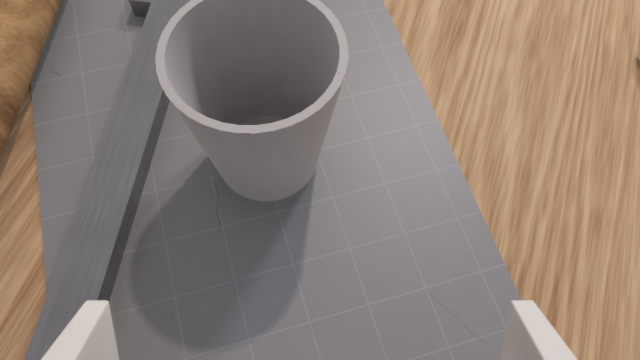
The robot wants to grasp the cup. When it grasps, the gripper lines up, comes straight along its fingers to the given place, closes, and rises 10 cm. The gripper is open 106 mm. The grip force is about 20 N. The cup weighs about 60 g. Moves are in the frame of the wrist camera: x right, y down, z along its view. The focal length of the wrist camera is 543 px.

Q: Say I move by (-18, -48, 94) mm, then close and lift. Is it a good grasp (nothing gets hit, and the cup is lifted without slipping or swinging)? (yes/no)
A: no

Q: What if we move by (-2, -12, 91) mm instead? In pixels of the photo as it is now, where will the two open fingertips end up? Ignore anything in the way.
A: (187, 249) and (429, 249)

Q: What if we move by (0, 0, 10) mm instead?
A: (128, 326) and (492, 326)
